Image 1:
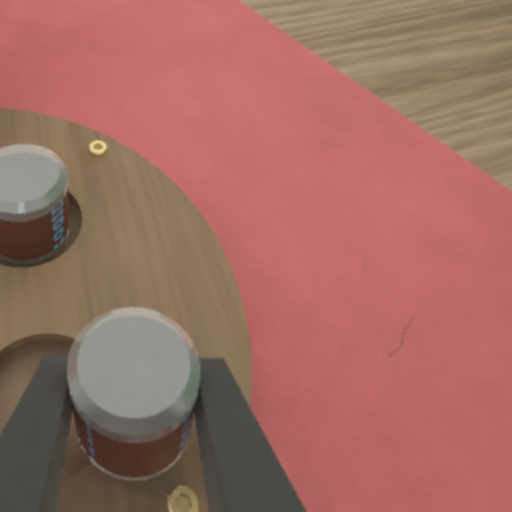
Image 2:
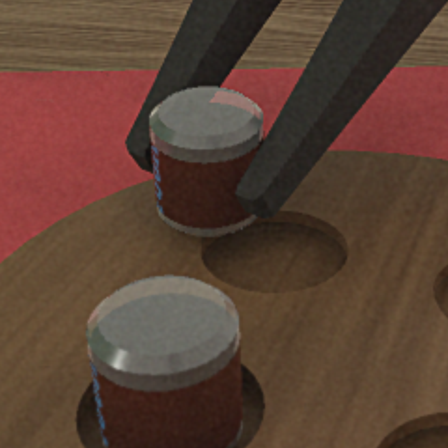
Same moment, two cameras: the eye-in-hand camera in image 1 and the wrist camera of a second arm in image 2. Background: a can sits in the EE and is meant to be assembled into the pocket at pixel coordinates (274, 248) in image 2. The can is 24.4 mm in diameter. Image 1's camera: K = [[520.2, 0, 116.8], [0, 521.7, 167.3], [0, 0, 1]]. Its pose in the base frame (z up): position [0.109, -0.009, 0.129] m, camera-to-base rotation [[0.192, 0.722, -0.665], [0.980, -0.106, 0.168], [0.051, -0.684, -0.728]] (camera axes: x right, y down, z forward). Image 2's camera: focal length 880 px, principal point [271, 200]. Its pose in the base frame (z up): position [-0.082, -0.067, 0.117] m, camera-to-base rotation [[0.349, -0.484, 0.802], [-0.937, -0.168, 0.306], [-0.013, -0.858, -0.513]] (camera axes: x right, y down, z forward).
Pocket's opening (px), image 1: [43, 402]

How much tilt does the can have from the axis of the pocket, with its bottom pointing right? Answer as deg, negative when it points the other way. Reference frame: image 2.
-1
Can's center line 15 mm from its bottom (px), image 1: [133, 388]
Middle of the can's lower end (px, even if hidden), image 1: [133, 420]
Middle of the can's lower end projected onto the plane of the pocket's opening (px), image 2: [210, 216]
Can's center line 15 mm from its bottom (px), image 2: [208, 154]

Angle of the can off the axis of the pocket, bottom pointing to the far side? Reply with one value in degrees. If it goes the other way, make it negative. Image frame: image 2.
6
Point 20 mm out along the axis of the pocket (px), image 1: [37, 365]
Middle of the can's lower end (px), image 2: [210, 209]

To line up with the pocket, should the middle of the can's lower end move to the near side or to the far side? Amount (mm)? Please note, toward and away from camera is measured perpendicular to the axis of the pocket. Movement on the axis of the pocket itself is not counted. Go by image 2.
14 mm to the near side

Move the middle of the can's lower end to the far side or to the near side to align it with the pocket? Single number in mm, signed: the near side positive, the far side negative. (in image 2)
14
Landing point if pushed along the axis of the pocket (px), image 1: [132, 423]
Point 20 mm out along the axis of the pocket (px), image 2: [273, 168]
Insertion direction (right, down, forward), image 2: [0.01, 0.86, 0.51]

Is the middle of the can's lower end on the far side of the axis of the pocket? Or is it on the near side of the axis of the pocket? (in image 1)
Near side
